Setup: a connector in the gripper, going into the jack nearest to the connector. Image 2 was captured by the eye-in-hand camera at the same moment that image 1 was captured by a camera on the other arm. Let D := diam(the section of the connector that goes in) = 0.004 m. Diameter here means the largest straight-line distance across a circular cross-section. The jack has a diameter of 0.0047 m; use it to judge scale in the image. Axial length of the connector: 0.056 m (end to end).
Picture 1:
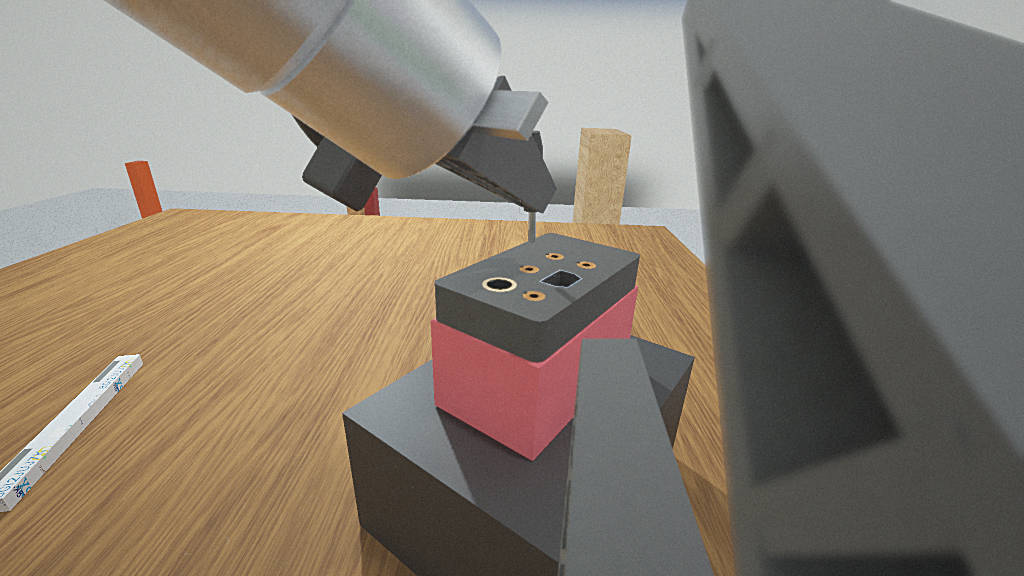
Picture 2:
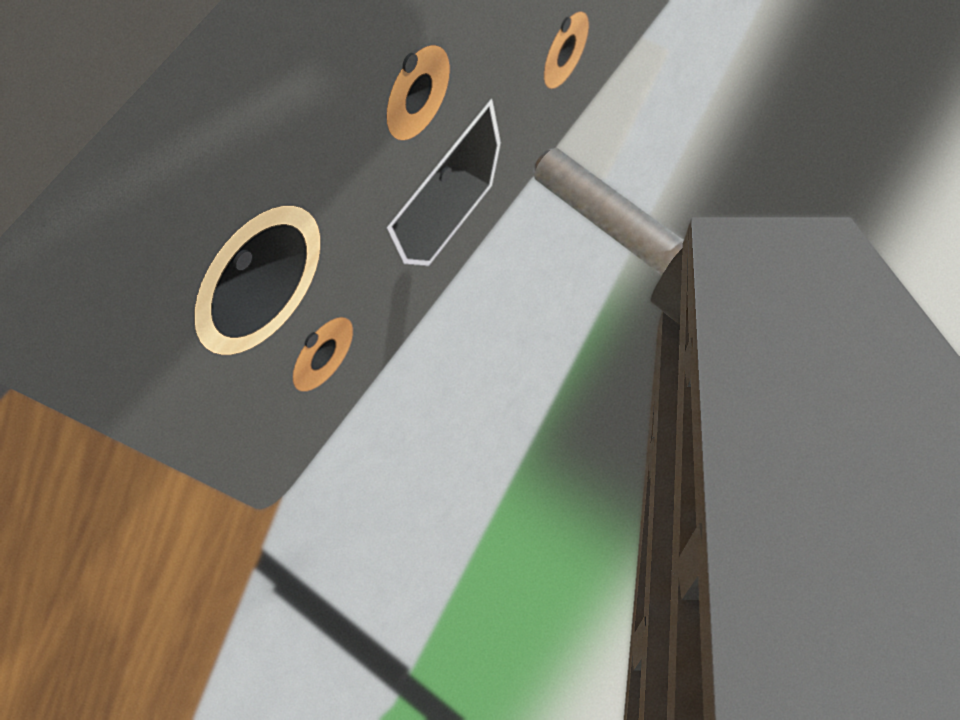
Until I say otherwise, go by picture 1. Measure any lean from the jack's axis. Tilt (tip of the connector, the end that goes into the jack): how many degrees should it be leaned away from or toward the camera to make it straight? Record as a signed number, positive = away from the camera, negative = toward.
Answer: -7.2°

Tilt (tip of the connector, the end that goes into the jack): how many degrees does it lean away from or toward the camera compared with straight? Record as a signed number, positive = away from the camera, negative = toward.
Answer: 7.2°

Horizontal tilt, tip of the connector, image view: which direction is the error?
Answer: Right

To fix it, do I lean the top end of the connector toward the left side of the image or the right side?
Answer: Right side
